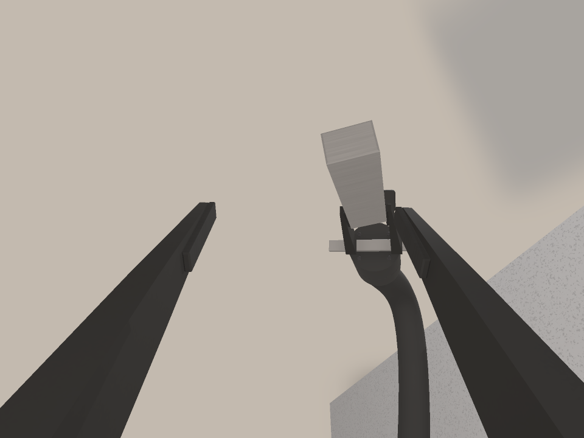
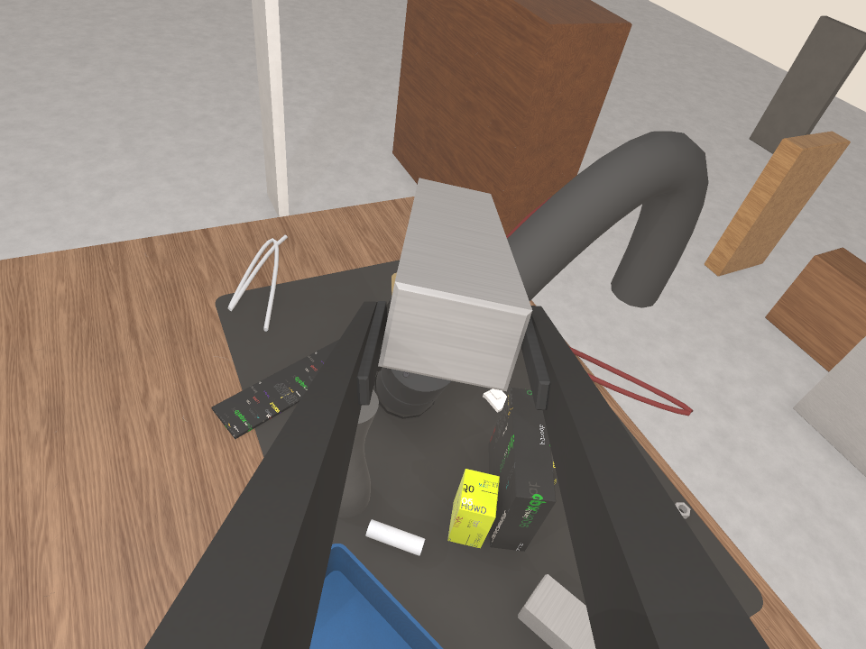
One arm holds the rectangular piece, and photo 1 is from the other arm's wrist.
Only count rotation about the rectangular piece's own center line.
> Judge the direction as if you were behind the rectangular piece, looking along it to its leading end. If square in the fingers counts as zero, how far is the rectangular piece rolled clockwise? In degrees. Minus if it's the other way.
11
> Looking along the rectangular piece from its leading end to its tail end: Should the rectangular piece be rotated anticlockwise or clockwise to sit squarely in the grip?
clockwise
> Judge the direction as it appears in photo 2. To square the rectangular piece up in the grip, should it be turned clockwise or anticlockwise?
anticlockwise
